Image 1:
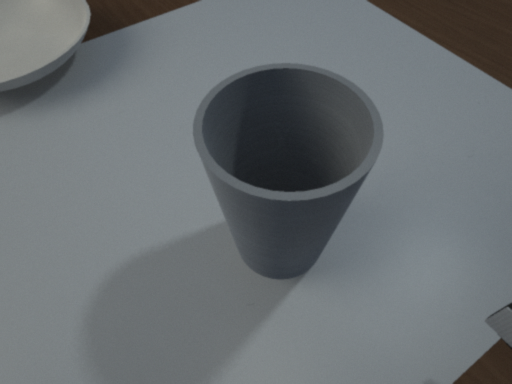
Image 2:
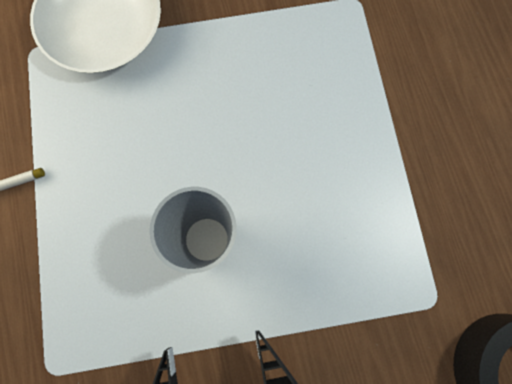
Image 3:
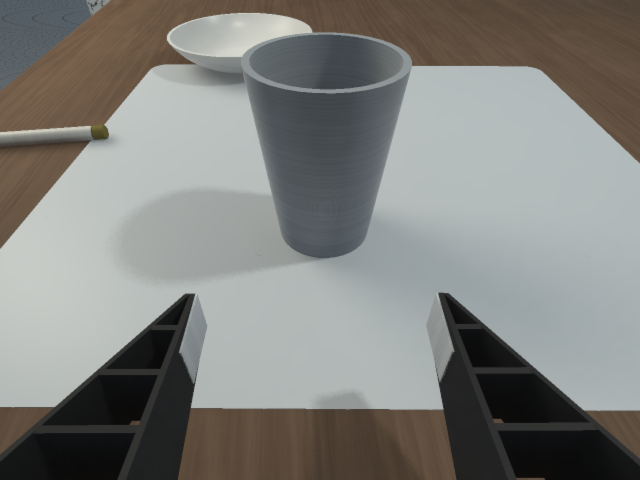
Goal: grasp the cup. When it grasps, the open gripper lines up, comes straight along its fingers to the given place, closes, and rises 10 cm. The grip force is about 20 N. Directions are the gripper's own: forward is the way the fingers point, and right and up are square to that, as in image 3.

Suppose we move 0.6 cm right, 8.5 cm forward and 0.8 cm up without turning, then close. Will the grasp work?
Yes

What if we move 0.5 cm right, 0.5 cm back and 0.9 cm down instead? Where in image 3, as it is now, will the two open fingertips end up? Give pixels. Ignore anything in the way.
[219, 340] and [443, 339]

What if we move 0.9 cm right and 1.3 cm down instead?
[235, 332] and [449, 331]

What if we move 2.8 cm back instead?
[182, 388] and [450, 387]

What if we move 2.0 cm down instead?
[212, 342] and [419, 342]
